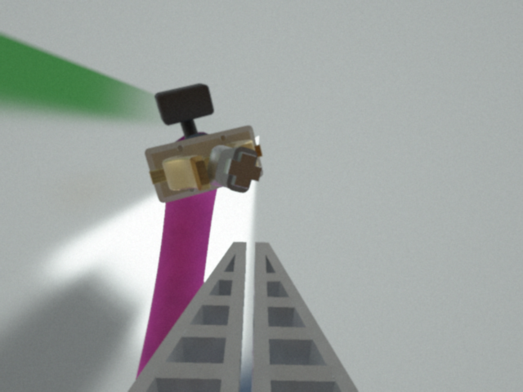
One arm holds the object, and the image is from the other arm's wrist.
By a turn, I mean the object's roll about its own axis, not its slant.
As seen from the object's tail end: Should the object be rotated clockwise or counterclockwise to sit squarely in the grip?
Clockwise
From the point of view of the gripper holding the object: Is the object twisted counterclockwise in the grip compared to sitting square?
Yes
